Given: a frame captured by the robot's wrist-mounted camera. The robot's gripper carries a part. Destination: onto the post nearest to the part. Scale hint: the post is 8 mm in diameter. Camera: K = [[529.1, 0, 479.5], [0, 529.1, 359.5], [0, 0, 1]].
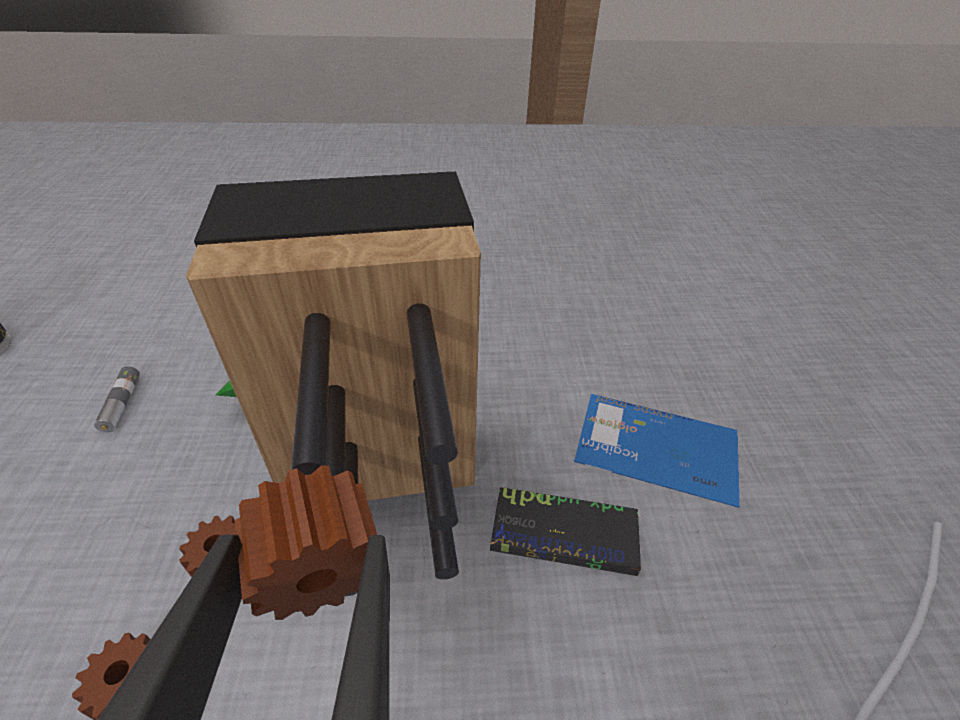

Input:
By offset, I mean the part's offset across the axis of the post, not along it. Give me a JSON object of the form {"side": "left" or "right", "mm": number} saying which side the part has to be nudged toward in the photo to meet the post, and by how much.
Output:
{"side": "right", "mm": 0.9}
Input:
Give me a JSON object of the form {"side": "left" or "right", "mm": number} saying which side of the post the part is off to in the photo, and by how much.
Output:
{"side": "left", "mm": 0.9}
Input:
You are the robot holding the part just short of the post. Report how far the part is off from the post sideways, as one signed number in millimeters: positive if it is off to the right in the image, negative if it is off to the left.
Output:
-0.9 mm
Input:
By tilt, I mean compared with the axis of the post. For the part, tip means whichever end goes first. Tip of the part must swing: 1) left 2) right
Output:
2
